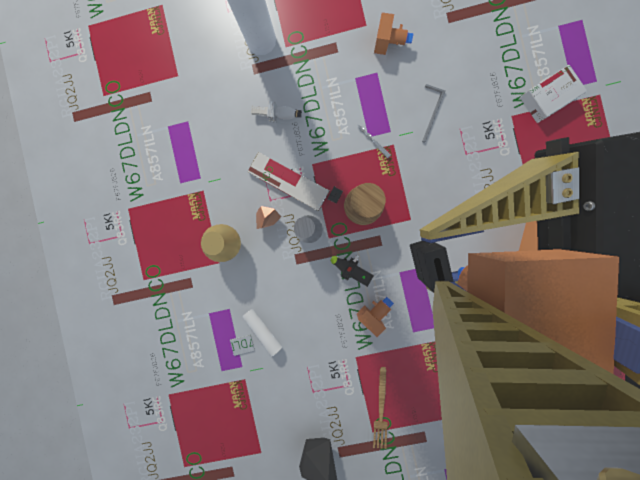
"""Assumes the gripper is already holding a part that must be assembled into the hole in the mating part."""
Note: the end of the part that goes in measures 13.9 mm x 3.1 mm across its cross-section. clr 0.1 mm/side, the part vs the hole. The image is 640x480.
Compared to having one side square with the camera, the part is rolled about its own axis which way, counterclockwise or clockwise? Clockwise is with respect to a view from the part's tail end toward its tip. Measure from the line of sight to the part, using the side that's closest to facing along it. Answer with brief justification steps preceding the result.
Across its tip, its midline runs from [461, 296] to [461, 267]
Square to the camera, that would run from [455, 295] to [467, 268]
So it's rolled about 25° counterclockwise
Answer: Counterclockwise
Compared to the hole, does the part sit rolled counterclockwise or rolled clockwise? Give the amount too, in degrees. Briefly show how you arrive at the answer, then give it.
Across its tip, its midline runs from [461, 296] to [461, 267]
Matched to the hole, that would run from [465, 295] to [457, 268]
So it's rolled about 15° clockwise
Answer: Clockwise, 15 deg
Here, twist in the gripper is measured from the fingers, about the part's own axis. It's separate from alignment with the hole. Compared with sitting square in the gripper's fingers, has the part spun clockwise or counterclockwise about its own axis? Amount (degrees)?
Counterclockwise, 3 deg
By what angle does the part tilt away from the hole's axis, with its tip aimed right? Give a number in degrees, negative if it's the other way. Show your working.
Tip at [461, 282]
30 mm back along its center line: [509, 302]
If it were straight, that would be at [506, 312]
The difference has a component of 1.7 px right
At about 2.98 px/mm, that's 1.7 / 2.98 = 0.6 mm
Its tail end leans asin(0.6 / 30) = 1° that way, so its tip points left
Answer: -1
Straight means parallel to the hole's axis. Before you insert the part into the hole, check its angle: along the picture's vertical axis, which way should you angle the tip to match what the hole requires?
Up
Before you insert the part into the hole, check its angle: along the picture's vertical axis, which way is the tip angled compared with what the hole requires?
Down
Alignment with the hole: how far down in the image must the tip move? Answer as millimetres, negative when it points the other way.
+1.9
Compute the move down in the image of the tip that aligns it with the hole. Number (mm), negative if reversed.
+1.9
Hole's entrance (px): [439, 270]
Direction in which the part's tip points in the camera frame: [-0.02, -0.08, 1.00]
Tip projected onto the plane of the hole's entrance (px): [438, 266]
